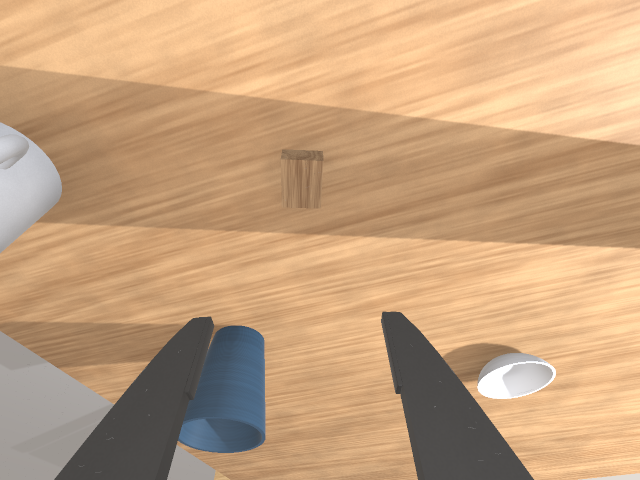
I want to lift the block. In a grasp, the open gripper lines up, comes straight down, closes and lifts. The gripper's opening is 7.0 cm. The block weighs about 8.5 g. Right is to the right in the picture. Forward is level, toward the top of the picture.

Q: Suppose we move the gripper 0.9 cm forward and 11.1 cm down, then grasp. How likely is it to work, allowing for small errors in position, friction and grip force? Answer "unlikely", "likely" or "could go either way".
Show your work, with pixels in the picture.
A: Open fingertips: (249, 174) and (354, 171)
Their height above the table: 0.6 cm
Way in: clear.
The fingers overlap it by 0.9 cm from their tips.
Width at the pads: 2.6 cm
Once gripped, the pads press on it head-on.
Weight: about 8.5 g
Center of mass: (301, 179), 0.5 cm horizontally from the middle of where it's gripped
The pads can hold that.
Answer: likely

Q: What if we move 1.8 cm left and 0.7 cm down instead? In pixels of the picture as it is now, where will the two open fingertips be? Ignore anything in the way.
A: (174, 307) and (336, 303)

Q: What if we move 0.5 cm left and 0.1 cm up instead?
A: (199, 323) and (368, 318)

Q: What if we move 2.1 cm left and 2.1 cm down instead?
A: (178, 284) and (328, 280)

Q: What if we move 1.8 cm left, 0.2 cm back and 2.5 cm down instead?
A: (189, 279) and (335, 275)

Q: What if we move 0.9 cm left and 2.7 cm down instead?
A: (206, 274) and (352, 270)

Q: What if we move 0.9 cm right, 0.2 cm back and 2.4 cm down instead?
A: (244, 282) and (391, 278)

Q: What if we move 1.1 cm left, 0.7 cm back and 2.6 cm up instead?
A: (169, 390) and (360, 385)

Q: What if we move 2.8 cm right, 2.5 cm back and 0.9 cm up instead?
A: (282, 372) and (440, 368)
